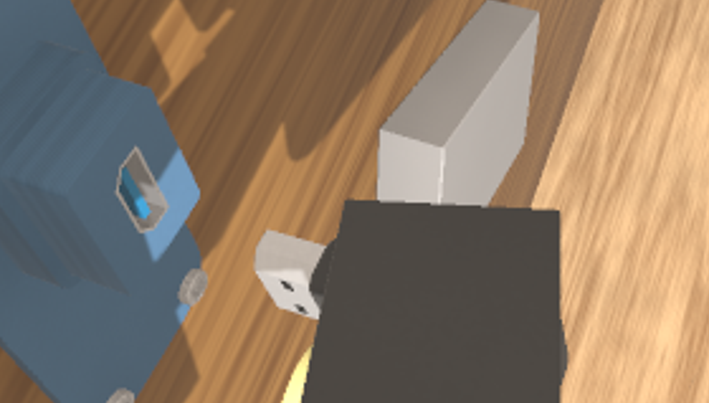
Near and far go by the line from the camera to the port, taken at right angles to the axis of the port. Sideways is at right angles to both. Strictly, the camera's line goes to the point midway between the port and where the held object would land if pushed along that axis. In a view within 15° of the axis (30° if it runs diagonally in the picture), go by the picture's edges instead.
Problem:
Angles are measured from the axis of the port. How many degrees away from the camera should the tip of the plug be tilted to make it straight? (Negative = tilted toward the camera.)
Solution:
-5°

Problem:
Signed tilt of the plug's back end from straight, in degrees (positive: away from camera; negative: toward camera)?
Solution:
-5°

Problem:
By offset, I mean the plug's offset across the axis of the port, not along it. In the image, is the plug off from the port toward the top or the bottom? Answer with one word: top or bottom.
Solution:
bottom

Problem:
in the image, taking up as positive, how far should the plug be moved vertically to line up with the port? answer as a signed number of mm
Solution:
+3.7 mm

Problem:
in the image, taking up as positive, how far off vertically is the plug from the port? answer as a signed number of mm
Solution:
-3.7 mm

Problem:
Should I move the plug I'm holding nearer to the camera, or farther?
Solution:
I should move it farther.
